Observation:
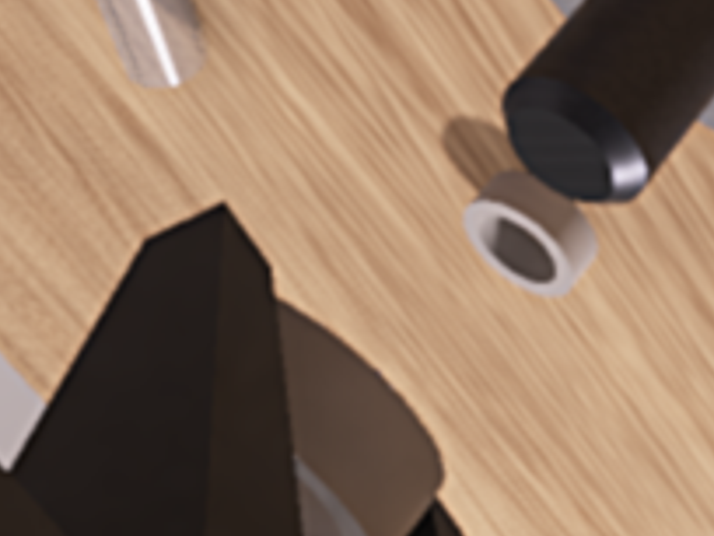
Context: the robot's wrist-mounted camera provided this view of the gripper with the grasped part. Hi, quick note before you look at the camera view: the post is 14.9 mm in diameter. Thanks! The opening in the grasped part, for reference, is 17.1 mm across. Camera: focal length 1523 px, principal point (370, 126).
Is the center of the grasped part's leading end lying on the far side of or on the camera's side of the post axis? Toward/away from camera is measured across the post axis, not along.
Camera's side
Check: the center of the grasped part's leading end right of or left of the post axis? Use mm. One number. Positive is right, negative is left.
-2.8
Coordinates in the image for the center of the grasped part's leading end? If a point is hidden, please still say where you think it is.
(323, 386)
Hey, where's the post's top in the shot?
(559, 156)
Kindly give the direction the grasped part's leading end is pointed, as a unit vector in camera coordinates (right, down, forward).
[0.60, -0.67, 0.43]
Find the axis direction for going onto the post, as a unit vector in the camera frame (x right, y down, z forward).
[0.60, -0.65, 0.46]
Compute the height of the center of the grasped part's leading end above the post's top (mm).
30.2
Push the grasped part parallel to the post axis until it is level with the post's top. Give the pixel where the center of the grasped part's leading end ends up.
(539, 130)
